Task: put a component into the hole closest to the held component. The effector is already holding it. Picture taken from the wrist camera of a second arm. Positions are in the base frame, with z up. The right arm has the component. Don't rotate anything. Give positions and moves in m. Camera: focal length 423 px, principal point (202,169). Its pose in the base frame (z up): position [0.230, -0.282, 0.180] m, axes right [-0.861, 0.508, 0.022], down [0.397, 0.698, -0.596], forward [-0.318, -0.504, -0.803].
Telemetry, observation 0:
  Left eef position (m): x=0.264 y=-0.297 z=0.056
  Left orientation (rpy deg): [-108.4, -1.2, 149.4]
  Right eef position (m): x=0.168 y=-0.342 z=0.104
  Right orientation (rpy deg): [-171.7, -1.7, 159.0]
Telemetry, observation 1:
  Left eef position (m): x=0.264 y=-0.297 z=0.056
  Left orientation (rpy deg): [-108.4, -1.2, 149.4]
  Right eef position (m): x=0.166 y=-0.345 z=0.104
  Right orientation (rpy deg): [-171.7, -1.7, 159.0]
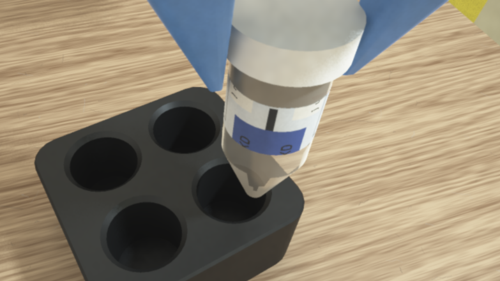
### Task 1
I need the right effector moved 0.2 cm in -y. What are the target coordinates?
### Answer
x=0.166 y=-0.347 z=0.104
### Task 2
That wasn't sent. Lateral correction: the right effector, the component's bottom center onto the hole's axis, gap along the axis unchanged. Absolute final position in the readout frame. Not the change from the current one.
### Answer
x=0.167 y=-0.357 z=0.104
